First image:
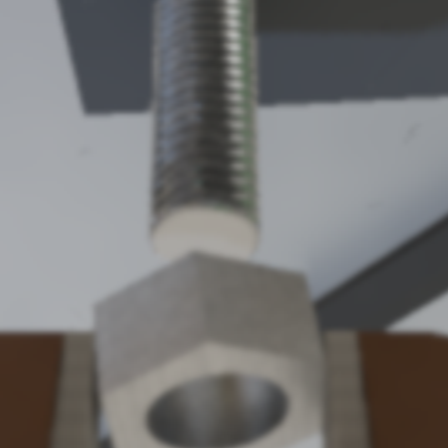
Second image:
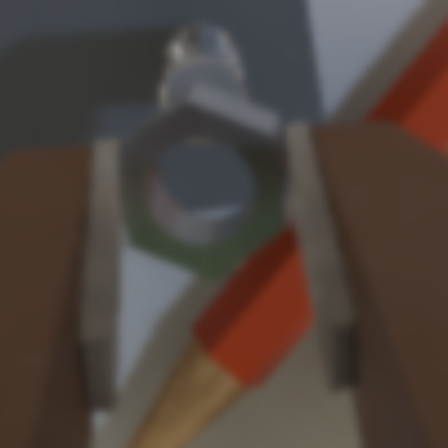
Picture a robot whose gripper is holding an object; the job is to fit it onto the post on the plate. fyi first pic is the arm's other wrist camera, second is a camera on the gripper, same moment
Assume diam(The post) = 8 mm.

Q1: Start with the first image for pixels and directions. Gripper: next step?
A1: Tilt the object's rear end 7 degrees to the left and 4 degrees away from the viewer, pivoting on its leading end. Shift the object 4.0 mm away from the viewer. Then guide it straight on.
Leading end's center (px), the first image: [203, 321]
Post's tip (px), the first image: [204, 241]
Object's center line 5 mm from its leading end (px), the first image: [213, 388]
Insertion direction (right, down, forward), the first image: [0.00, -0.83, 0.56]
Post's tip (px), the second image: [203, 100]
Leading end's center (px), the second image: [209, 167]
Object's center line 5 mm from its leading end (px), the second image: [203, 184]
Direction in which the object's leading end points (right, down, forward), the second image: [0.09, -0.06, 0.99]
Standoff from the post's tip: 9.2 mm
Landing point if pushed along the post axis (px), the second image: [207, 145]
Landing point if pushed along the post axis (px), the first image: [204, 205]
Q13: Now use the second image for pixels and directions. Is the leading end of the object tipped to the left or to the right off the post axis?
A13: Right
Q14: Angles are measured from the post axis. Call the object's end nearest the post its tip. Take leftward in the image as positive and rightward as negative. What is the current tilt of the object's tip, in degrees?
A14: -7°
